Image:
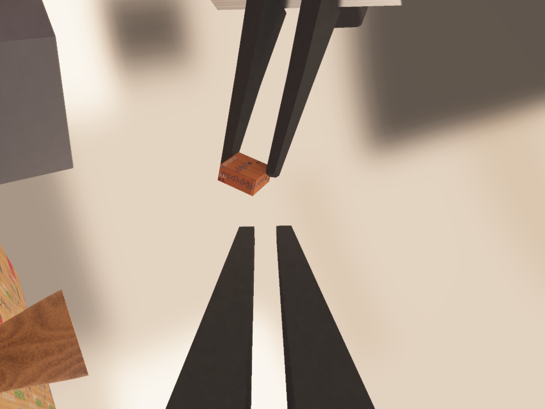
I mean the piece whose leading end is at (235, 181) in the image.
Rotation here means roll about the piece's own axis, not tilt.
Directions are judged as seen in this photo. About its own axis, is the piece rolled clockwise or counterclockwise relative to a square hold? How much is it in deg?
clockwise, 16.9°
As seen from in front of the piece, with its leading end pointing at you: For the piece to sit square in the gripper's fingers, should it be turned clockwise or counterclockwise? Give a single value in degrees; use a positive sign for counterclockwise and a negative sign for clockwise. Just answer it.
+16.9
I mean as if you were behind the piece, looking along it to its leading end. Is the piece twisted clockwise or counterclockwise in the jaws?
counterclockwise
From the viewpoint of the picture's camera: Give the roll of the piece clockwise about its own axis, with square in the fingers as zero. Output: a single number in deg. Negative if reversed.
+16.9
